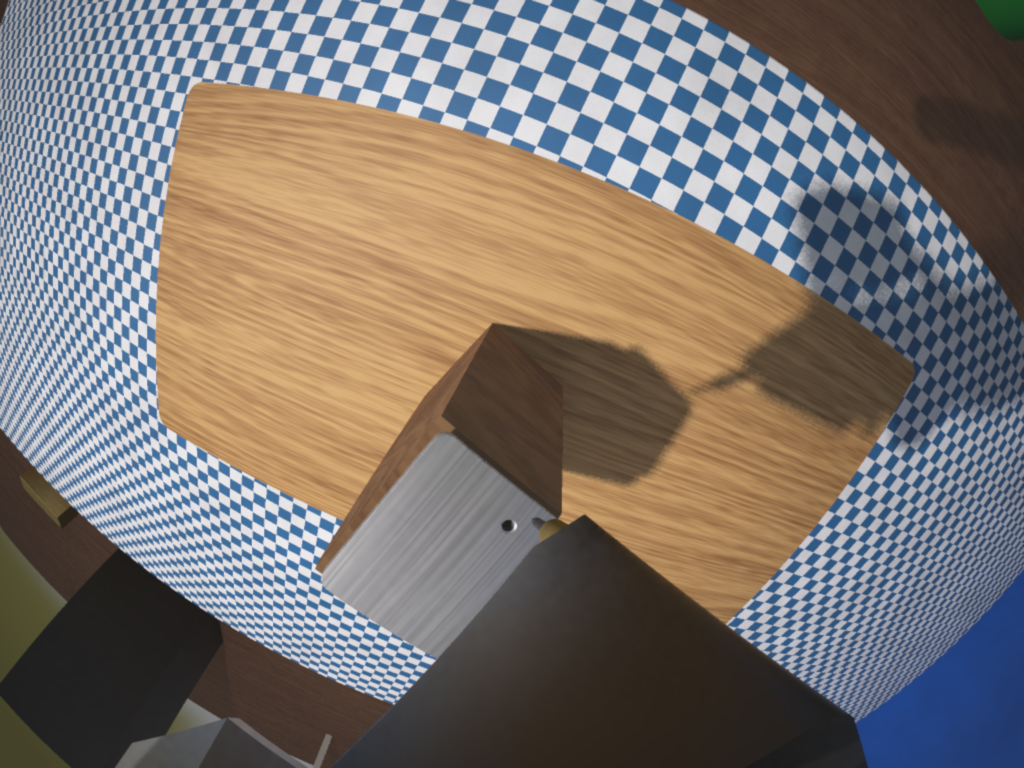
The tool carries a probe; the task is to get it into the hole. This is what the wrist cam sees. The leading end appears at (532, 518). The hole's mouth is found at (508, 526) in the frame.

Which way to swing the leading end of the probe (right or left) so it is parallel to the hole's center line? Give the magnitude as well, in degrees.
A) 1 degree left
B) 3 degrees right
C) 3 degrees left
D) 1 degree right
B
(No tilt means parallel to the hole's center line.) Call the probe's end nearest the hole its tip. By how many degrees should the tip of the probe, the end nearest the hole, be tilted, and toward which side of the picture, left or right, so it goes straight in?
3° to the right
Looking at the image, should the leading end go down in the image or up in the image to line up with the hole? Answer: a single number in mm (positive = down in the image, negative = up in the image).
+4
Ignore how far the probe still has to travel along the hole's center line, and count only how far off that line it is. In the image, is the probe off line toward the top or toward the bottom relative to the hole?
Toward the top
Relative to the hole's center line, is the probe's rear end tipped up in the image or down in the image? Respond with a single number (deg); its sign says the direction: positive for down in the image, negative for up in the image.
-5
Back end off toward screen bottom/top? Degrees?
Toward screen top, 5°
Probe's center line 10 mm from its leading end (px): (544, 527)
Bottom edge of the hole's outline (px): (508, 532)
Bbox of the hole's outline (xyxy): [502, 520, 514, 532]
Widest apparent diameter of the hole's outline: 13 px
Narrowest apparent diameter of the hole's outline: 12 px
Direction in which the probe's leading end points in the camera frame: [-0.29, 0.06, 0.96]
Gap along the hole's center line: 6 mm
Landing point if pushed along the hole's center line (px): (526, 512)
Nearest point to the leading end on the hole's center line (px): (513, 533)
